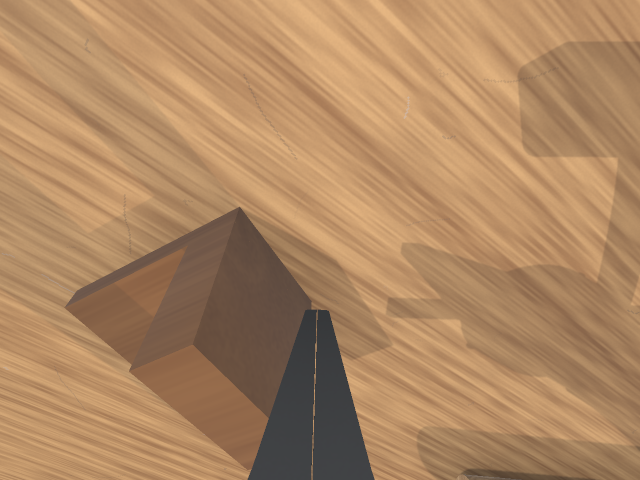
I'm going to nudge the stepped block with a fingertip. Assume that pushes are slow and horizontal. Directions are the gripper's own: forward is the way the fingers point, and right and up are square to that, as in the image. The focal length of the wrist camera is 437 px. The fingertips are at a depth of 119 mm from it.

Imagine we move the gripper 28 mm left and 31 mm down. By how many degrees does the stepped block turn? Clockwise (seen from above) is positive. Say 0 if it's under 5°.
0

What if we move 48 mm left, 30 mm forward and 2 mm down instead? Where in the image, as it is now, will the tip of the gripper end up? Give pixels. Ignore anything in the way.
[173, 251]

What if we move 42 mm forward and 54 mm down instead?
[316, 337]

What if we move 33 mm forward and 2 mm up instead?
[319, 240]
